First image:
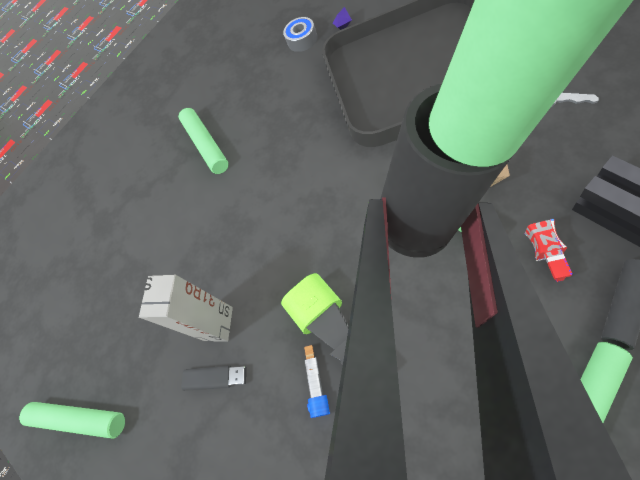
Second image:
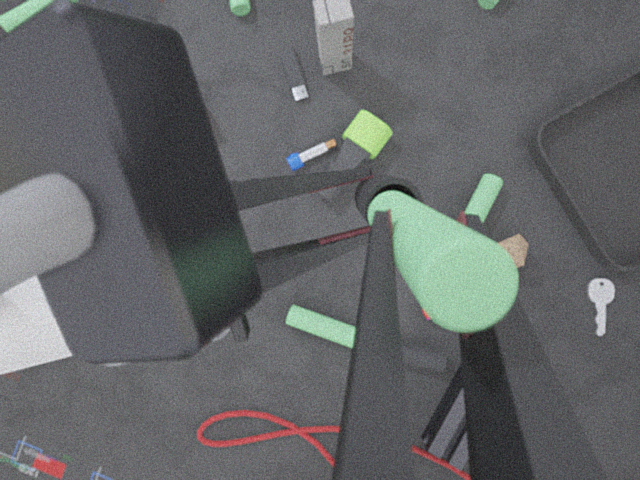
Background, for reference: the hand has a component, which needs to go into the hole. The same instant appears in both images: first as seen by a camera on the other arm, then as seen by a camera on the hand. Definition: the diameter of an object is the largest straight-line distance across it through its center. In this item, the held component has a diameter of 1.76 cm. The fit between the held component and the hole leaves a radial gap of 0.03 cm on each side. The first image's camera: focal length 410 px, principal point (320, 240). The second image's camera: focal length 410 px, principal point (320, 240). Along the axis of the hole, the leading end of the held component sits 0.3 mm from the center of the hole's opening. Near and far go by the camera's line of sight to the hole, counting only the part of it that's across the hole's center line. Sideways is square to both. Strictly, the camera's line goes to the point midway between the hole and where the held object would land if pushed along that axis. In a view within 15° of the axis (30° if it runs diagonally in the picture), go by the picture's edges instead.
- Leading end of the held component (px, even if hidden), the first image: (473, 130)
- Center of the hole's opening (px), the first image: (461, 124)
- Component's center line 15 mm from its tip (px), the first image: (506, 71)
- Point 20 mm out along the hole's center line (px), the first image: (504, 38)
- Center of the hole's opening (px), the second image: (393, 208)
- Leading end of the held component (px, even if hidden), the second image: (391, 214)
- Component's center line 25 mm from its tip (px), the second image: (403, 226)
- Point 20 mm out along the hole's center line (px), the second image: (404, 215)
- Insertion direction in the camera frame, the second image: [0.00, -0.20, 0.98]
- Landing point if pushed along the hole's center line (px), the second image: (390, 214)
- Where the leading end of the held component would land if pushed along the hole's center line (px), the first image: (472, 131)
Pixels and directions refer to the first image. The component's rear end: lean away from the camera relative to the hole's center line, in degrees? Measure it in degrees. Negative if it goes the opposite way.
0
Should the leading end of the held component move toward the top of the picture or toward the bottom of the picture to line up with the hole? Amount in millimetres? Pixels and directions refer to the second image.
Up, 2.3 mm
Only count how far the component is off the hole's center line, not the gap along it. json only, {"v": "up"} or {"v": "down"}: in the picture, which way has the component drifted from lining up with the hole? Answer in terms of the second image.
{"v": "down"}
